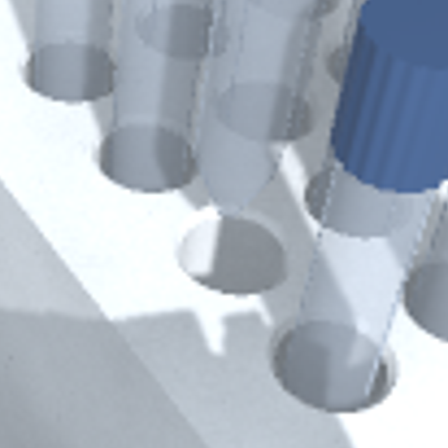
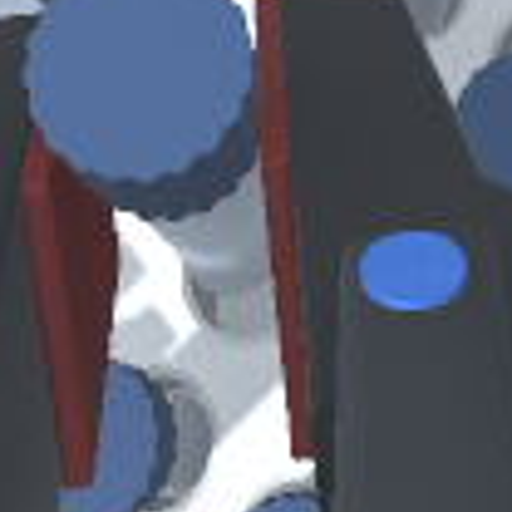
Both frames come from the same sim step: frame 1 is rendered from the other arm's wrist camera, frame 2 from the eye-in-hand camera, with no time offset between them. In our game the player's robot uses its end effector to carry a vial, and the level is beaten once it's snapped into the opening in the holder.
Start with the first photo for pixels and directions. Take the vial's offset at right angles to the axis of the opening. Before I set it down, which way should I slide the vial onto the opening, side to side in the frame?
Right
